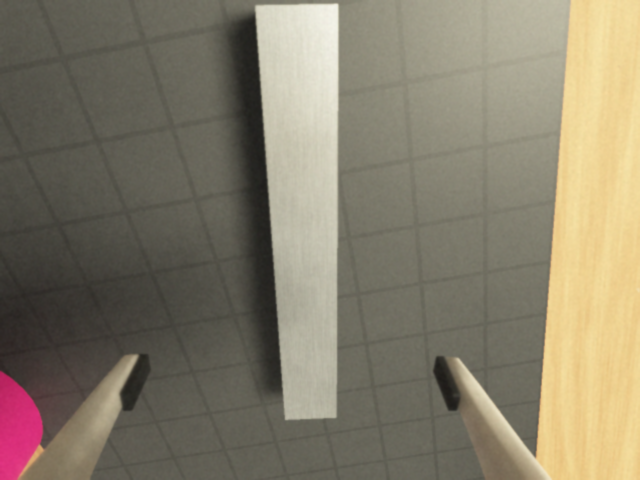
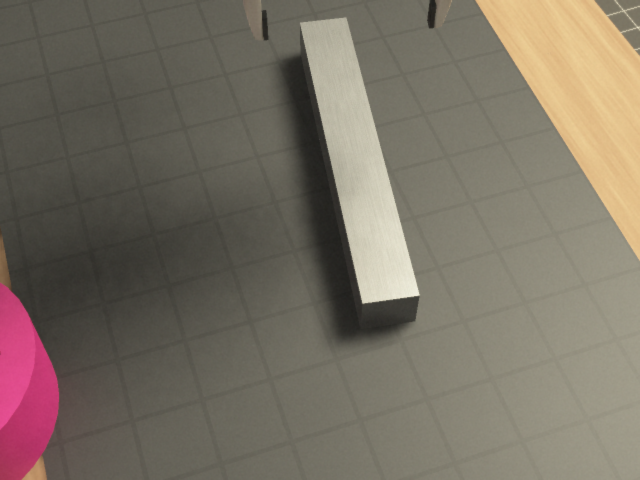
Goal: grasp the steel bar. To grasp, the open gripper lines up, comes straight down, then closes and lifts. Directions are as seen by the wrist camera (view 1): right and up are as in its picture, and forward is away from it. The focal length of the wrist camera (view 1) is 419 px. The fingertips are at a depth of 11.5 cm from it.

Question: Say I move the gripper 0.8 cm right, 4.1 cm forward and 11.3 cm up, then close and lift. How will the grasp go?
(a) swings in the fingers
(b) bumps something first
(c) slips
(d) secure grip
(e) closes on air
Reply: a

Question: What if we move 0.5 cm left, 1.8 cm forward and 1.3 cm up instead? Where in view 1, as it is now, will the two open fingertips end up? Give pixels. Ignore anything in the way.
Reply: (157, 302) and (403, 305)

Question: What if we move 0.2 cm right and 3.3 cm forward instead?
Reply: (194, 333) and (415, 336)
